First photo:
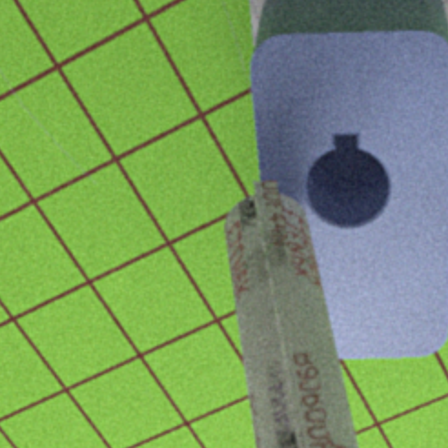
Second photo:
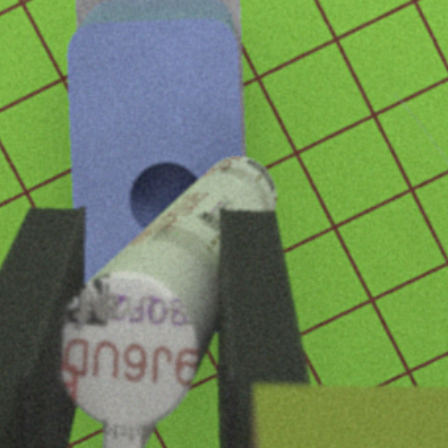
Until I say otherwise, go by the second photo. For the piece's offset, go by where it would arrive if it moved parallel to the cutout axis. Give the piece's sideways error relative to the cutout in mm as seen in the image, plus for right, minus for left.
+16.3 mm

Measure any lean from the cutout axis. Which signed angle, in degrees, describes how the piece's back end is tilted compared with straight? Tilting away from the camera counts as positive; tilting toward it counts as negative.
-11°

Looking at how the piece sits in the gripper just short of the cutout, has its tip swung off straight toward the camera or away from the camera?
Its tip has swung 11° away from the camera.

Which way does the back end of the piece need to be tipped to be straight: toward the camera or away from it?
The back end needs to be tipped away from the camera.

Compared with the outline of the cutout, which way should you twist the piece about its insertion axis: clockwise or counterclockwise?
Twist it counterclockwise.

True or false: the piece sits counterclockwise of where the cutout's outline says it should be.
False.

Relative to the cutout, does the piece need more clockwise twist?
No.

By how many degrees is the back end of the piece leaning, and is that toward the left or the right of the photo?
10°, toward the left.

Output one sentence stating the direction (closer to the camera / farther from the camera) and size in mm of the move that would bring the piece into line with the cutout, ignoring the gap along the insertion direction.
Move it 4.3 mm farther from the camera.

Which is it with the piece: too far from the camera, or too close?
Too close to the camera, 4.3 mm.

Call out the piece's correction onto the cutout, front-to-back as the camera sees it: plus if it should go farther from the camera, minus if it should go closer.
+4.3 mm
